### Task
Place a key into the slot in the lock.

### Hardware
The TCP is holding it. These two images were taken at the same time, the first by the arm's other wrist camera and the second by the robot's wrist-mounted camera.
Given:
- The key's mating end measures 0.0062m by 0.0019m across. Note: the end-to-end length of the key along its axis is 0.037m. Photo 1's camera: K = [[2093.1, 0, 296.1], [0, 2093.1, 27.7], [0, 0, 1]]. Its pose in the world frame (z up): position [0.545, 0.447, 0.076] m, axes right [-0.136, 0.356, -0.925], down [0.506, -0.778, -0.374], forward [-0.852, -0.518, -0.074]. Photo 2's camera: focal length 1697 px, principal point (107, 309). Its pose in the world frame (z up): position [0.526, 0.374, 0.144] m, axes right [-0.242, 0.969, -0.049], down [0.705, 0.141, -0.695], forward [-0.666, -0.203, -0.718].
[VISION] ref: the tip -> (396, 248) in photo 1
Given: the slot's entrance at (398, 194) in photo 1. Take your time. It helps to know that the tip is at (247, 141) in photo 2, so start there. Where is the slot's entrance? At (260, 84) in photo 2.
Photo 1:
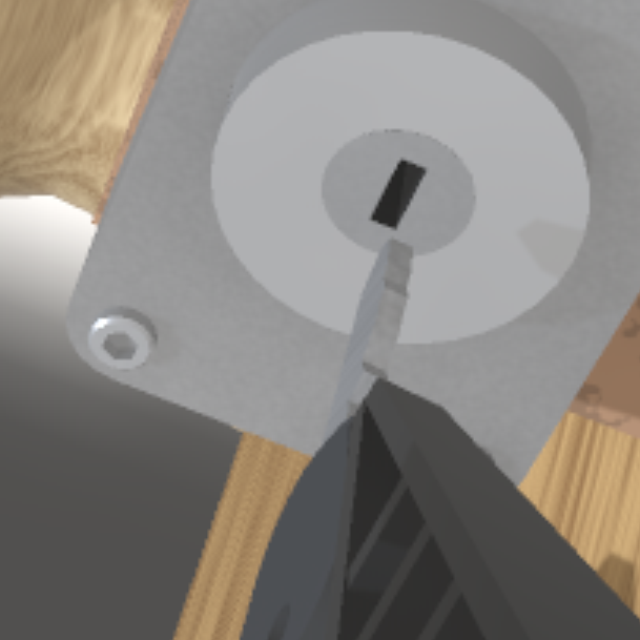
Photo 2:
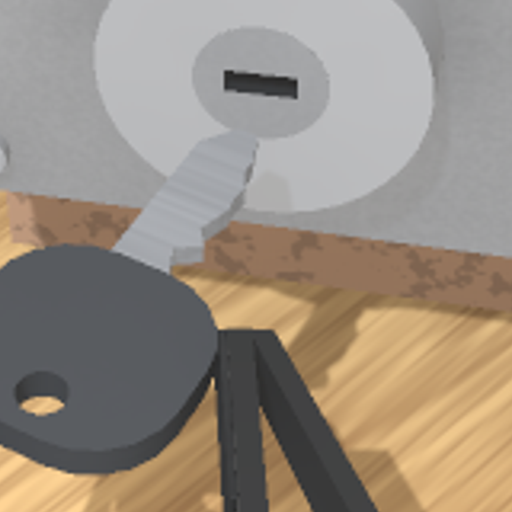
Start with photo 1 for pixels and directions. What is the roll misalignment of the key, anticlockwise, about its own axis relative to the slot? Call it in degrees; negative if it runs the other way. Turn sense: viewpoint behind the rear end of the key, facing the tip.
-4
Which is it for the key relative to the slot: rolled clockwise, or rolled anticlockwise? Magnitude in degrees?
clockwise, 4°
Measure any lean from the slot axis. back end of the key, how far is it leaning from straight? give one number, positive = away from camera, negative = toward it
+15°
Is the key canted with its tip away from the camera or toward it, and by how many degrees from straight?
Tip toward the camera, 15°
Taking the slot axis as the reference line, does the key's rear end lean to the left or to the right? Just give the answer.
left
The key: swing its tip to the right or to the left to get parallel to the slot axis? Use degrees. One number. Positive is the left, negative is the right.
4
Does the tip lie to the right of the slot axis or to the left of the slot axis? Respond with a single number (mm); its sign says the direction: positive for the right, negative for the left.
0.6
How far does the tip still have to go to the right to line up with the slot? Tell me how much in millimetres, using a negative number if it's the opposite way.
-0.6
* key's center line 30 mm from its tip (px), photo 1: (307, 599)
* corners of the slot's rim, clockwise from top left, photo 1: (400, 158), (427, 168), (395, 229), (369, 219)
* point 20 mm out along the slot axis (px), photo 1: (371, 356)
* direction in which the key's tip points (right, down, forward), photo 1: [0.23, -0.70, 0.68]
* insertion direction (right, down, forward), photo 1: [0.14, -0.51, 0.85]
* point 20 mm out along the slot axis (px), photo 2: (214, 240)
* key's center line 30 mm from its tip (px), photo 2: (64, 376)
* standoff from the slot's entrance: 7.1 mm
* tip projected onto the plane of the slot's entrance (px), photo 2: (262, 89)
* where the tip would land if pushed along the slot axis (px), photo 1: (405, 195)
